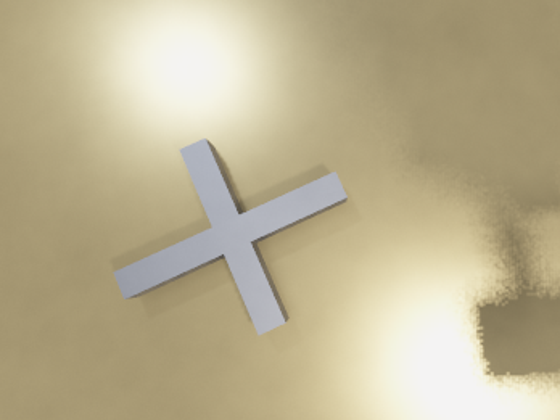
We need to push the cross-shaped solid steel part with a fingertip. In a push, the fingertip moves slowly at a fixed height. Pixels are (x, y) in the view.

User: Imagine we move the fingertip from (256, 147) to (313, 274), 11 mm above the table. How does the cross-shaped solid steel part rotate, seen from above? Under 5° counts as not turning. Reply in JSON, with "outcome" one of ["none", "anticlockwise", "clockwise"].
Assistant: {"outcome": "clockwise"}
